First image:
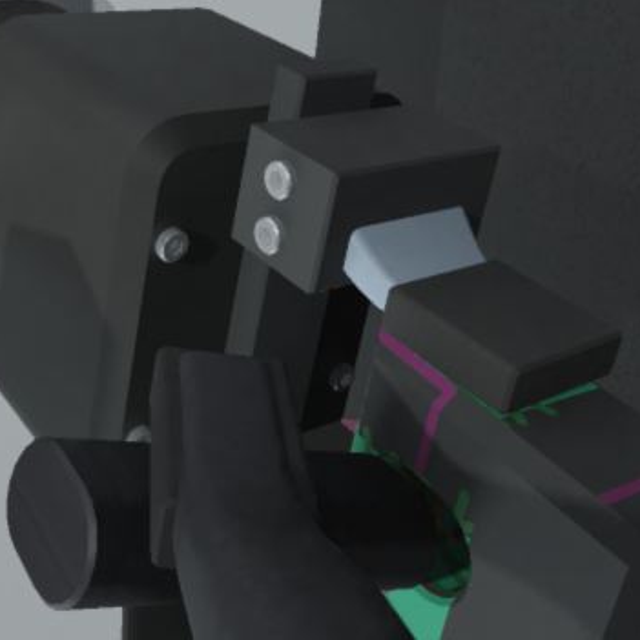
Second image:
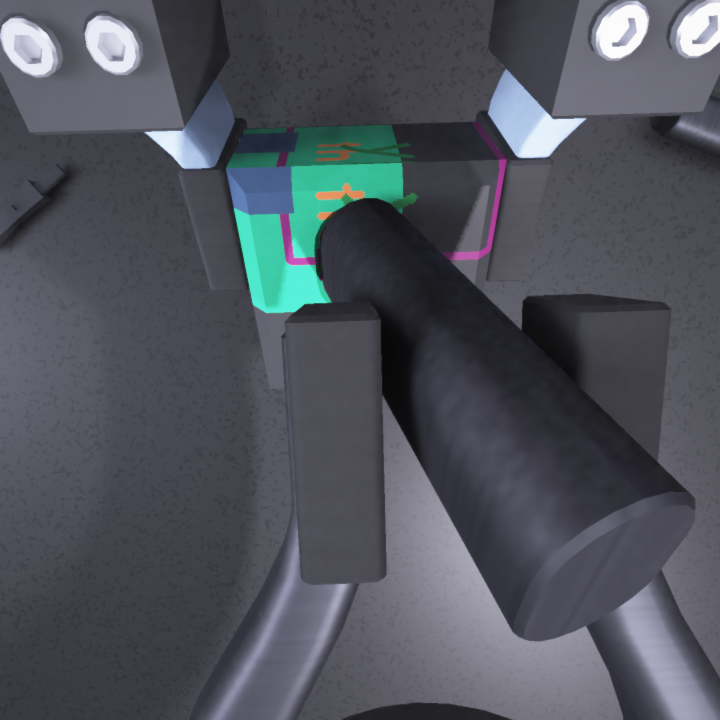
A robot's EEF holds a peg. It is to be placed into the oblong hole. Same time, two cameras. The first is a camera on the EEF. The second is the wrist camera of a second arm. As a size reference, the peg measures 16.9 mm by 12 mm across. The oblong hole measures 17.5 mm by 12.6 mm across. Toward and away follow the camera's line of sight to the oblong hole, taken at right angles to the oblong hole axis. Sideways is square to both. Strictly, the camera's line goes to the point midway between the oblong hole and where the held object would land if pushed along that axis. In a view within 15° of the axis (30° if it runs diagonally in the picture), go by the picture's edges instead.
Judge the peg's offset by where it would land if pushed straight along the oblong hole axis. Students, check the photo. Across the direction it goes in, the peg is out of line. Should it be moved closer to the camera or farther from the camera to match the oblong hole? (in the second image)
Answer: Farther
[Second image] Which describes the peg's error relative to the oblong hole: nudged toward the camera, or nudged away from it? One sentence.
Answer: It's nudged toward the camera.
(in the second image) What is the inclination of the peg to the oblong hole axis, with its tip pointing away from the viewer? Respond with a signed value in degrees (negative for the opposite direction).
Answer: 1
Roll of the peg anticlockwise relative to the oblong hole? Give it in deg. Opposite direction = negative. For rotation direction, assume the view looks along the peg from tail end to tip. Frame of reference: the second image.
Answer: 0
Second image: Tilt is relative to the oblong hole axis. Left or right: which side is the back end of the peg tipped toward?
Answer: Right
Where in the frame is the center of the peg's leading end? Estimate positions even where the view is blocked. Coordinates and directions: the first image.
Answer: (385, 519)
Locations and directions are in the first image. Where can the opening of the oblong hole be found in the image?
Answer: (410, 527)
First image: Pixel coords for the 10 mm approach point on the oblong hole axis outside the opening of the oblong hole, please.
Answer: (346, 551)
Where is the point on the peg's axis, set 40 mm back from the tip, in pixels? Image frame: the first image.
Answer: (116, 519)
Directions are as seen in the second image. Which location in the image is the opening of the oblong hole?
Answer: (363, 265)
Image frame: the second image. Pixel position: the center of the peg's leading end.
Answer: (363, 256)
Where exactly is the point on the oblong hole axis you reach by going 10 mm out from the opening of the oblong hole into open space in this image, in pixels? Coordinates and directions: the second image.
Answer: (366, 304)
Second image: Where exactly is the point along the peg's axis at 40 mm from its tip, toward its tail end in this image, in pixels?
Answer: (530, 481)
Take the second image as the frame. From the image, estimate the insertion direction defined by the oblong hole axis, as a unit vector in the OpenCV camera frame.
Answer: [-0.03, -0.65, 0.76]
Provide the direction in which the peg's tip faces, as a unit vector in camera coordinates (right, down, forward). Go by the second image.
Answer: [-0.32, -0.60, 0.74]
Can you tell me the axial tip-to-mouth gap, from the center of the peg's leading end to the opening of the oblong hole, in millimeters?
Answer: 1.8 mm
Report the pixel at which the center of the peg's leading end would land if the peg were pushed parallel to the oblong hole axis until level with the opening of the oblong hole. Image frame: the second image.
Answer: (362, 250)
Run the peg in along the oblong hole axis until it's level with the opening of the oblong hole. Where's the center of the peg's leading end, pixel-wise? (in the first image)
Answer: (396, 515)
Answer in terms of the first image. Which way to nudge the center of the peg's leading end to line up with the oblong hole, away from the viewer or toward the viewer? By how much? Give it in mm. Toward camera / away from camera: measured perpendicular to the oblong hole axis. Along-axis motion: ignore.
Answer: Toward, 1.5 mm
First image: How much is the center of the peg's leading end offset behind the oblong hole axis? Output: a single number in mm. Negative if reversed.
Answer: 1.5
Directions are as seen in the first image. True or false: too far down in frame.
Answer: False
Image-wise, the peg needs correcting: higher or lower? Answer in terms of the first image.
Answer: Lower
